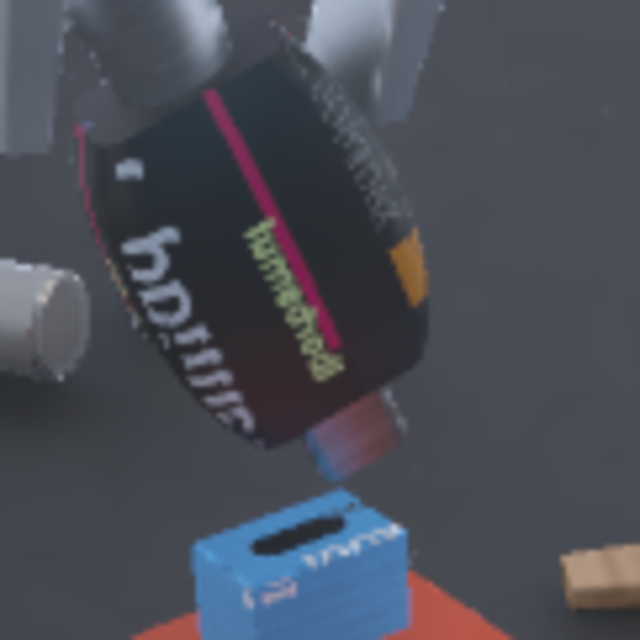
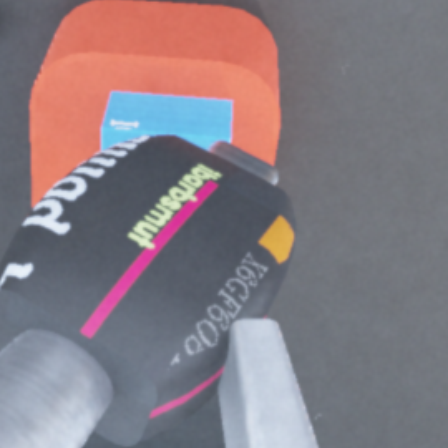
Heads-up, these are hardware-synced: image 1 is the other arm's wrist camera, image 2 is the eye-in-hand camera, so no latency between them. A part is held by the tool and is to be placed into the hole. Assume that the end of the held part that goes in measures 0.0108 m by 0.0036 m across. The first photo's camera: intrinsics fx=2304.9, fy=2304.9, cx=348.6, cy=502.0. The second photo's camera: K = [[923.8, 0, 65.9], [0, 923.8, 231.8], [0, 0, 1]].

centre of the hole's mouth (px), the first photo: [298, 535]
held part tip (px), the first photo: [364, 454]
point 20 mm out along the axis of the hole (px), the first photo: [287, 361]
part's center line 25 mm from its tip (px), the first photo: [275, 274]
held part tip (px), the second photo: [244, 161]
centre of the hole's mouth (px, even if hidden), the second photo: [163, 167]
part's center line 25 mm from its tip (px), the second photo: [167, 250]
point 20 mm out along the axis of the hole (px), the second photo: [150, 247]
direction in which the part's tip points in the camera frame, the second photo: [0.52, -0.49, 0.70]
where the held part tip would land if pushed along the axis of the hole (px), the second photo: [245, 148]
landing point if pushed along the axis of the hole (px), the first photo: [366, 485]
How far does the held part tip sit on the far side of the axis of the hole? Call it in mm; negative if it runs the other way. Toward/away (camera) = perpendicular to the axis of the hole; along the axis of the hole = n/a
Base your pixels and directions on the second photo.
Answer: -4.4
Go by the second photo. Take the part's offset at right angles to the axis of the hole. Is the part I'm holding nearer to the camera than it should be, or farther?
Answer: It's nearer than it should be.
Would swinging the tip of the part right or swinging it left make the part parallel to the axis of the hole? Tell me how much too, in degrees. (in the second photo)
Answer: 22° left
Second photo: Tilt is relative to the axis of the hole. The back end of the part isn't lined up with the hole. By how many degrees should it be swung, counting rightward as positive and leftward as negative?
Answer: +22°
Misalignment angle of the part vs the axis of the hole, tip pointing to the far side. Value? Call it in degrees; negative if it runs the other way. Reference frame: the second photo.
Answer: 2
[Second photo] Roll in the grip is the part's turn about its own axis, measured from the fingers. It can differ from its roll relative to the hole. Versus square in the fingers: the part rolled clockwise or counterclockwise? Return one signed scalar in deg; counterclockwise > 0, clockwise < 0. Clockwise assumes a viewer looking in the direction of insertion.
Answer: -13
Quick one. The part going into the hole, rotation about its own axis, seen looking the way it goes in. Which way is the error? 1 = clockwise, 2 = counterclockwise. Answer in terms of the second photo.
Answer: 1
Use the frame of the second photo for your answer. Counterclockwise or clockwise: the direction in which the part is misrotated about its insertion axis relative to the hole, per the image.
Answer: clockwise
